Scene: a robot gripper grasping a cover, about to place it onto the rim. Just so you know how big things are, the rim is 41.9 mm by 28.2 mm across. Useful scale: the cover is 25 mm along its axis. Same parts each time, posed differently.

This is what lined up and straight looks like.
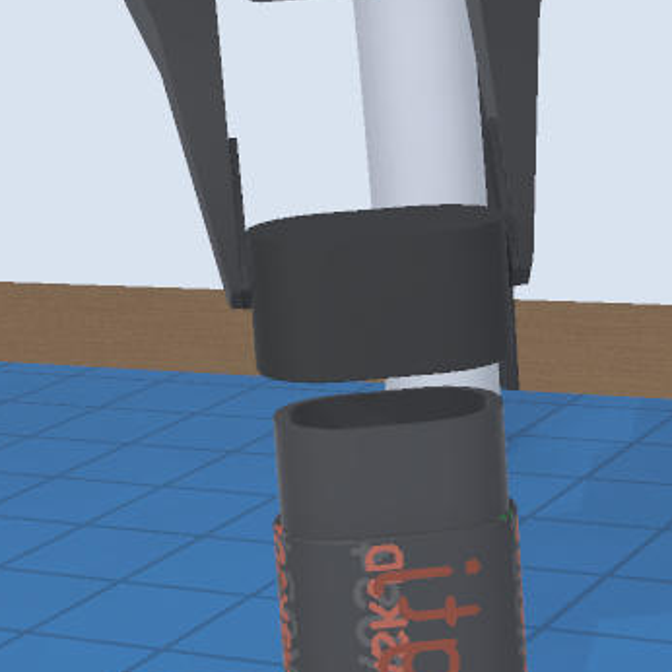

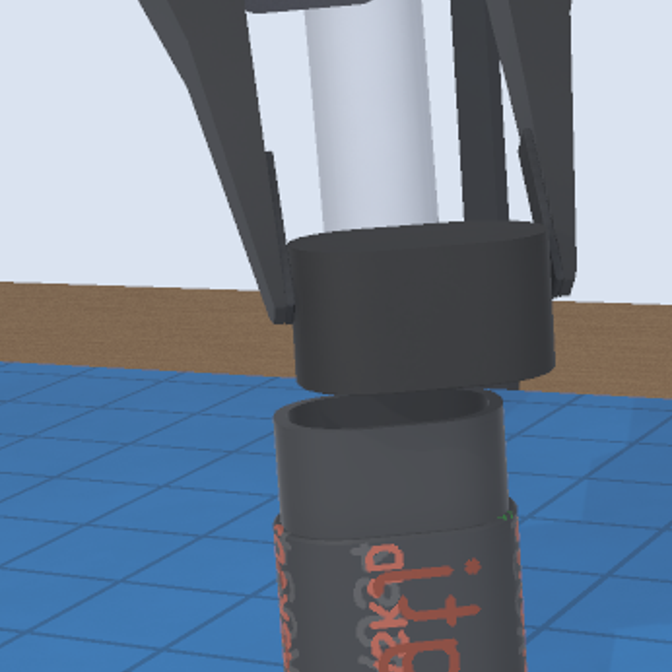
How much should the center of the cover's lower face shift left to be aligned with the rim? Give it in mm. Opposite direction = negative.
7.2

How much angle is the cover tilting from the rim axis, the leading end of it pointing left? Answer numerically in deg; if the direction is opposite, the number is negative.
0.4

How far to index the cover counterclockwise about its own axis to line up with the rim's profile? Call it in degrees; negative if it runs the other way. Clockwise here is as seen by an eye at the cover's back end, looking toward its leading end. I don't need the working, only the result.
-3.5

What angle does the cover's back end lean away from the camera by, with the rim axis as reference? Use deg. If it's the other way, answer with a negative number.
2.1

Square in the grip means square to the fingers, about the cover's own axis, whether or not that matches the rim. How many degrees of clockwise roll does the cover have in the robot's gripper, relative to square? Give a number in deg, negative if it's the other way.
0.0
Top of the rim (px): [388, 408]
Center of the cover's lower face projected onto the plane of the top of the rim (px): [428, 410]

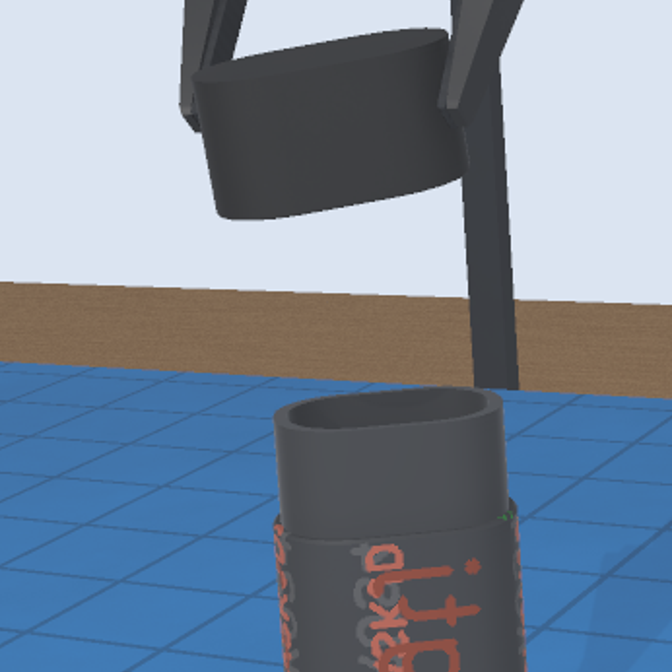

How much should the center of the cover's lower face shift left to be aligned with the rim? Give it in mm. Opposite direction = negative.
-5.3

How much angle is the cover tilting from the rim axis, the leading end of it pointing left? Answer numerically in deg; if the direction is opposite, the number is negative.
-6.0

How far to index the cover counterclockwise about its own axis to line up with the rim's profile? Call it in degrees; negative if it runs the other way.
1.0

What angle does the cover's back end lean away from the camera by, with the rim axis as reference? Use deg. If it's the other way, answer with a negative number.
-3.2

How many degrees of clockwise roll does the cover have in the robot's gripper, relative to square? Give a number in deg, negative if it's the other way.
-26.4
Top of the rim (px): [388, 408]
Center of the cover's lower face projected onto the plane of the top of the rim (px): [358, 405]

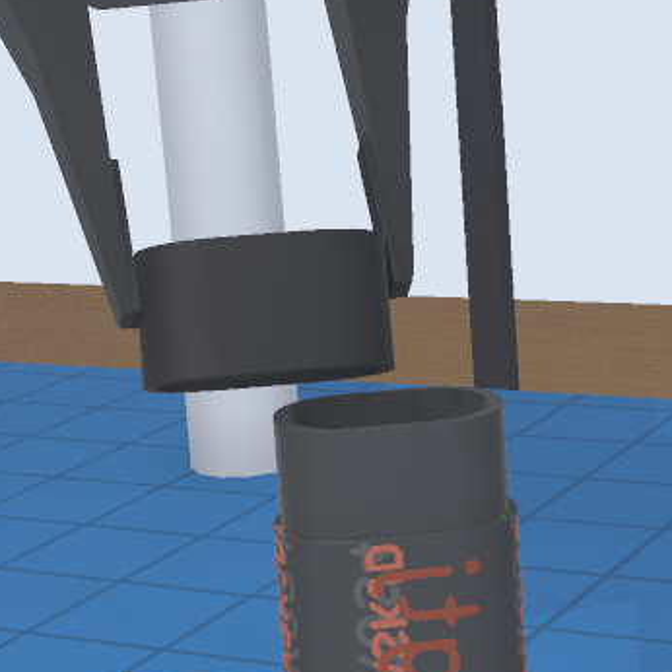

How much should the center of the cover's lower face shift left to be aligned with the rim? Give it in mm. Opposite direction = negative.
-21.3

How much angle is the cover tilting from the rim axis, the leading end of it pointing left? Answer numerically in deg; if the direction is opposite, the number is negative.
-0.7

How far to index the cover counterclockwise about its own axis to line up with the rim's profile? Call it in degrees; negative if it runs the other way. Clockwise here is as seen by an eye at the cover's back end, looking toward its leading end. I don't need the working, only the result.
1.3

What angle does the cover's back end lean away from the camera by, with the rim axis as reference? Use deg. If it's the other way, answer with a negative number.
17.1

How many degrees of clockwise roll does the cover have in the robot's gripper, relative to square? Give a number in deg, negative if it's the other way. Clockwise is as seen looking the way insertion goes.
8.3
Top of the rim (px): [388, 408]
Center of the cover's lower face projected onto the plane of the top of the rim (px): [271, 405]

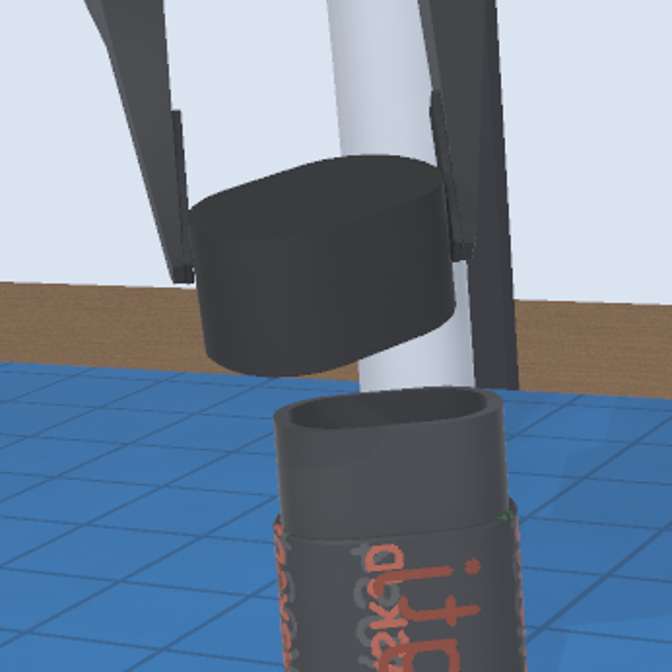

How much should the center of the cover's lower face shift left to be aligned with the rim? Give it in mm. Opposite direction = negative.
-9.1

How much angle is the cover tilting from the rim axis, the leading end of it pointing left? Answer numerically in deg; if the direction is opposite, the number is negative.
-2.4

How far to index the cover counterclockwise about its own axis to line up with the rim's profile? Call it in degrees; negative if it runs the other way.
-30.6

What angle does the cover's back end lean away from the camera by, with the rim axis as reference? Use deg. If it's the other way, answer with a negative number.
-10.3

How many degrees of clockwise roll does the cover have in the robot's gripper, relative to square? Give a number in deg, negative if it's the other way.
-30.8
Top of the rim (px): [388, 408]
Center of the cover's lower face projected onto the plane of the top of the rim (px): [338, 418]

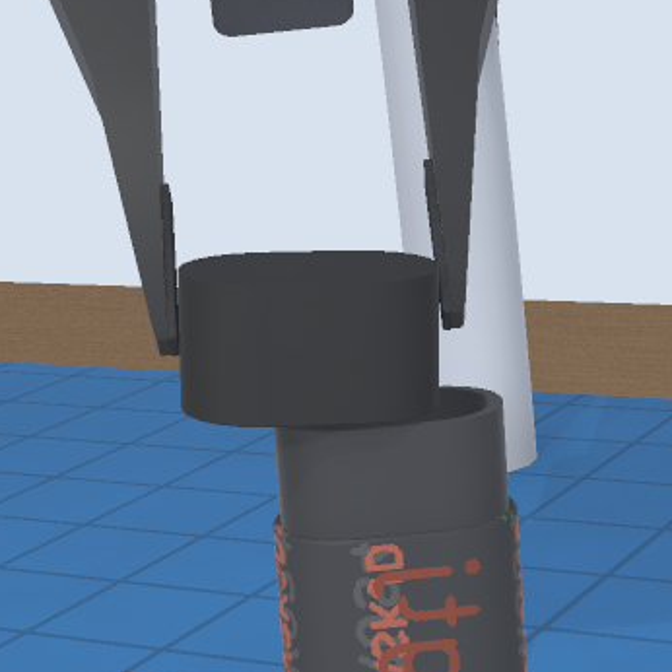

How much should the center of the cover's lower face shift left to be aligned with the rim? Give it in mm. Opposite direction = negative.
-14.0

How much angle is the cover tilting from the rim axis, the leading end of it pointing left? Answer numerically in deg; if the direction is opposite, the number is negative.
3.4

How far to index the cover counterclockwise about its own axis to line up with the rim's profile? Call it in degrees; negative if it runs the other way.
0.6

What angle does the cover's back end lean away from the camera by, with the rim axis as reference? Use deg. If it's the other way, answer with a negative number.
-0.5

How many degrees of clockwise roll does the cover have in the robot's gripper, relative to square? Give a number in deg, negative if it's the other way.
-2.4
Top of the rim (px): [388, 408]
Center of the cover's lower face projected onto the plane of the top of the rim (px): [311, 416]

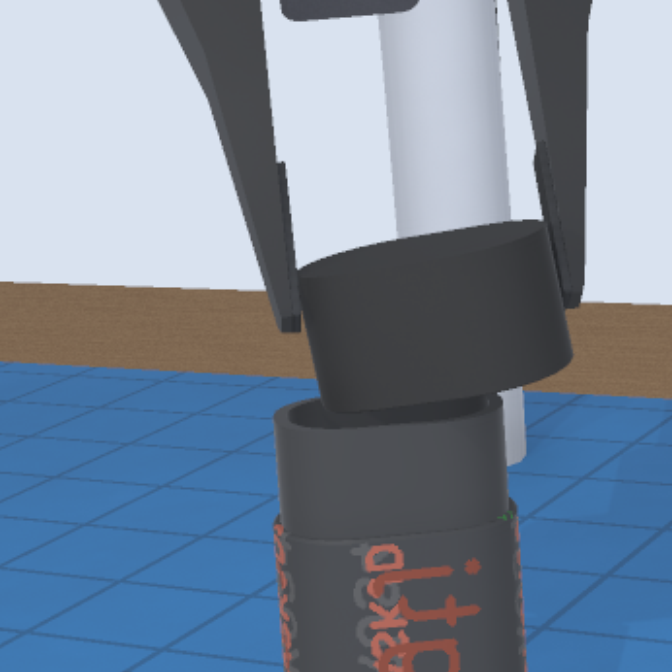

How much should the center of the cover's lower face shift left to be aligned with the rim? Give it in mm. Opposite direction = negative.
11.2

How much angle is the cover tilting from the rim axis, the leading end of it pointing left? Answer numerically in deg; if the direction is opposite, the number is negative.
-8.3

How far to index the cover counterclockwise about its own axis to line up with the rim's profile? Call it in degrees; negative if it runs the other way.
24.4

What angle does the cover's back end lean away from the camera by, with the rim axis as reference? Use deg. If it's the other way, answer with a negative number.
1.8

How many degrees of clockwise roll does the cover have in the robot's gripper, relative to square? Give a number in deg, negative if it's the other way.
24.5
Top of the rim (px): [388, 408]
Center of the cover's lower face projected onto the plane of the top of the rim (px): [449, 403]

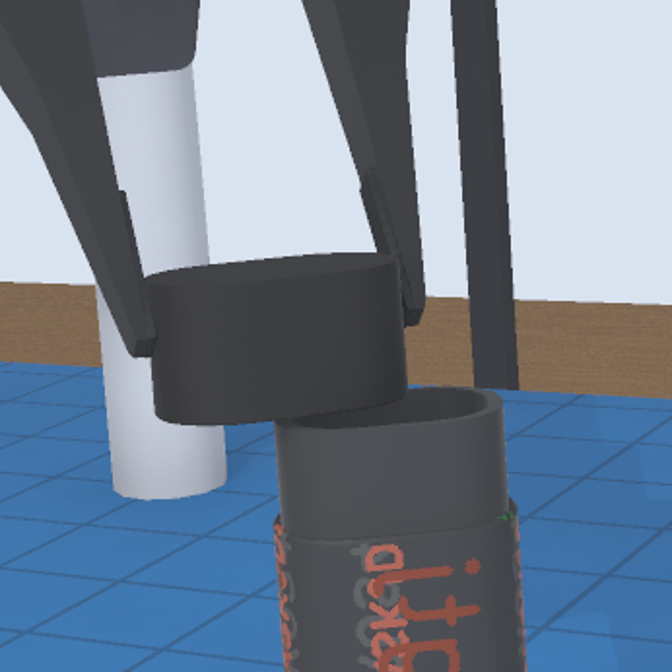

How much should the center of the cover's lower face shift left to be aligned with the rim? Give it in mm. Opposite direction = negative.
-19.3

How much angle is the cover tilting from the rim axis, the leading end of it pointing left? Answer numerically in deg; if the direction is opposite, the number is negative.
-0.1

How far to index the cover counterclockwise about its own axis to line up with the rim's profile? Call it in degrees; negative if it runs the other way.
-11.6

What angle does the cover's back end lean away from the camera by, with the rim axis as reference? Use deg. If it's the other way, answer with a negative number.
3.3

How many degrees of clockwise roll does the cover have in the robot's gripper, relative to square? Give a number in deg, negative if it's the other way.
0.0
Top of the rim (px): [388, 408]
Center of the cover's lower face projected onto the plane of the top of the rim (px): [282, 409]
